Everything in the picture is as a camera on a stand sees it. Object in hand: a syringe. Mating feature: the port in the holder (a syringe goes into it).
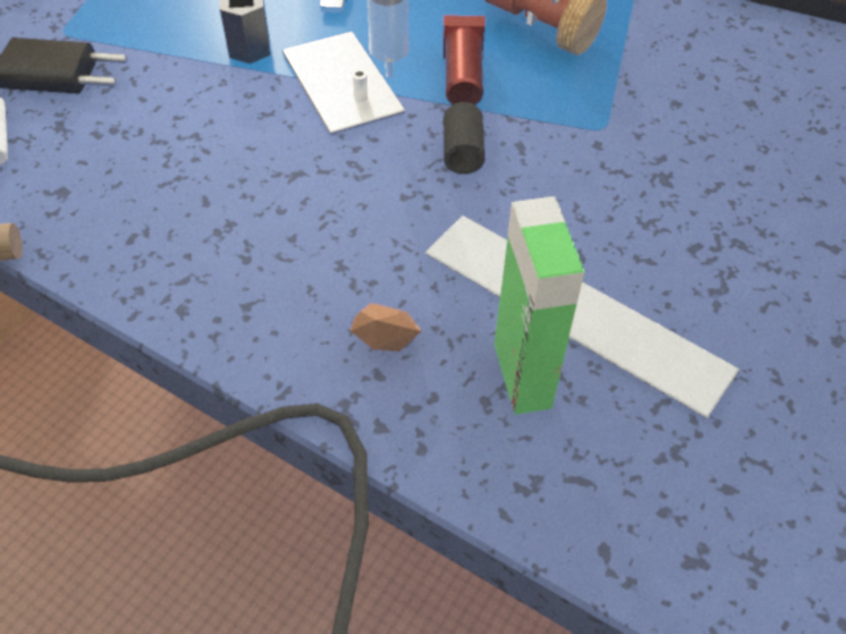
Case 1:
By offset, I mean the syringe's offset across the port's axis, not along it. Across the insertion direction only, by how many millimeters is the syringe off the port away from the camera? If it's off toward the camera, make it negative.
-8.5 mm

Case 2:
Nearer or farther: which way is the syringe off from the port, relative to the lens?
Nearer

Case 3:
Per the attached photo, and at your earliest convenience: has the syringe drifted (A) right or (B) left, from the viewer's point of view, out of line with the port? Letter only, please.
A

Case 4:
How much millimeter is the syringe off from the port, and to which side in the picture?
14.9 mm to the right

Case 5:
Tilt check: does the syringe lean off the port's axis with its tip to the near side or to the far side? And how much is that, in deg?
0°
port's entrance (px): (359, 73)
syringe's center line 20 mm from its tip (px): (388, 41)
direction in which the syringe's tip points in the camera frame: [-0.01, 0.60, 0.80]
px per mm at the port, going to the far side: 1.3

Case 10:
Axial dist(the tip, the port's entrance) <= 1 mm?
no
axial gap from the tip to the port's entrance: 4.7 mm
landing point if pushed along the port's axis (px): (390, 83)
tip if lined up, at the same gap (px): (359, 66)
